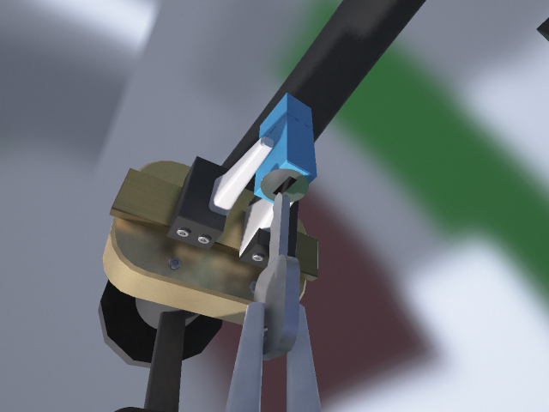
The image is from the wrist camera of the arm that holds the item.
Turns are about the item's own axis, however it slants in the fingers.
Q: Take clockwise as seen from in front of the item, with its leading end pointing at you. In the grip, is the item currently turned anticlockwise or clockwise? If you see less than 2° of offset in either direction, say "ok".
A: anticlockwise
